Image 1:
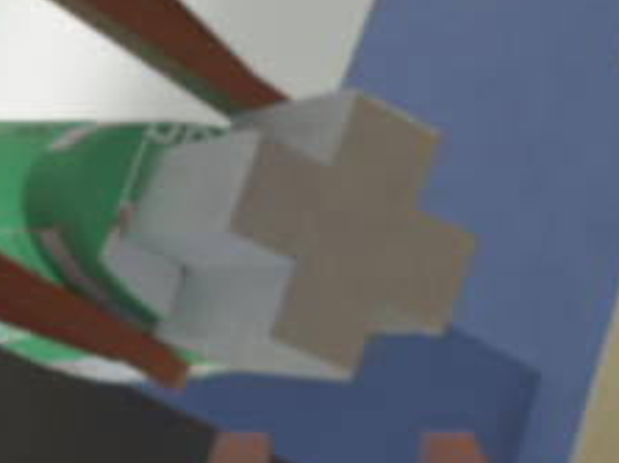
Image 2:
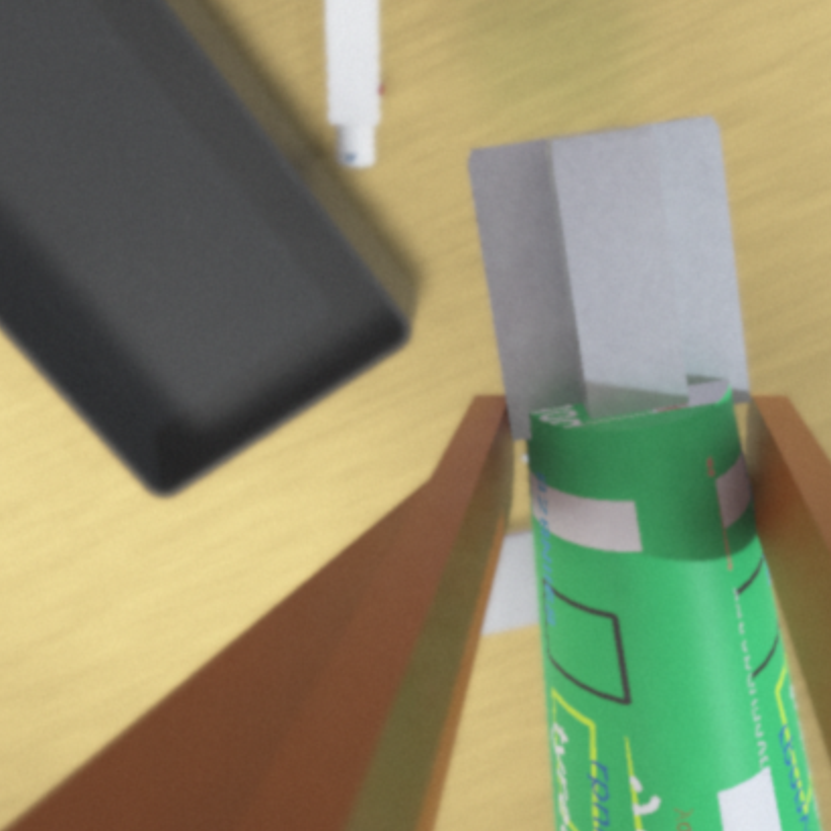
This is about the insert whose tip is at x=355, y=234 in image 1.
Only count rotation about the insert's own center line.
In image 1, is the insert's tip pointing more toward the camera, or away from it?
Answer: Toward

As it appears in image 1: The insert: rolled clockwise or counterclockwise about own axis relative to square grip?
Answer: Counterclockwise

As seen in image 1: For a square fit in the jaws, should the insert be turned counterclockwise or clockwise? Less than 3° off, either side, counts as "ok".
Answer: Clockwise

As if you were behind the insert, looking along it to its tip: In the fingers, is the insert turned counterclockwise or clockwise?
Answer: Clockwise
